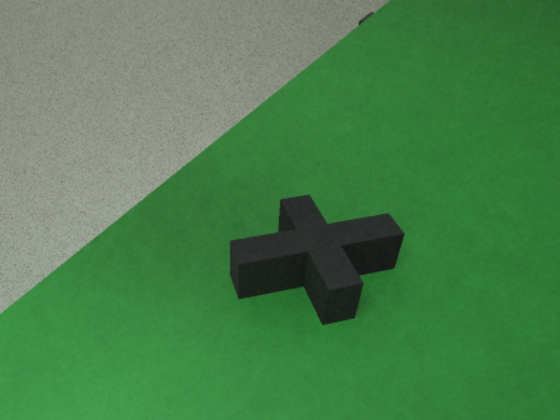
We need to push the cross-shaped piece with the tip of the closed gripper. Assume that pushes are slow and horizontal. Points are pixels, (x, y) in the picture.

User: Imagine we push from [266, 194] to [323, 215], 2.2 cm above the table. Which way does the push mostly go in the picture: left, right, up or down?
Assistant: right

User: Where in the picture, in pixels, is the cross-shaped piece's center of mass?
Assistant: [315, 255]

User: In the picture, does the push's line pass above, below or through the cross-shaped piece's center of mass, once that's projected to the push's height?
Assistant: Above it

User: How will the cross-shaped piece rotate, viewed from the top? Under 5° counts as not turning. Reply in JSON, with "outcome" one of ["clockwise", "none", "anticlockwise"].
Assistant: {"outcome": "clockwise"}
